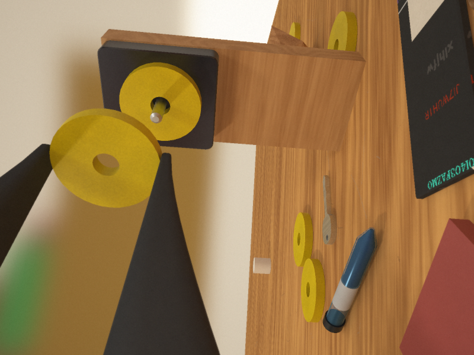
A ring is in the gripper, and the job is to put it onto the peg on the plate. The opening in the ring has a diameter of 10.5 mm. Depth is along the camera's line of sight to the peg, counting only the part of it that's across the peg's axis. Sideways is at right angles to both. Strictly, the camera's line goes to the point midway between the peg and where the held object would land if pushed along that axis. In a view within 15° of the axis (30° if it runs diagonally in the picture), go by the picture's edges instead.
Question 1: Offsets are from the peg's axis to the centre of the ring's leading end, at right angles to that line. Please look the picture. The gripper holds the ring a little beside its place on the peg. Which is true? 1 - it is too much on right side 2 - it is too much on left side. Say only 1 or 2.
2
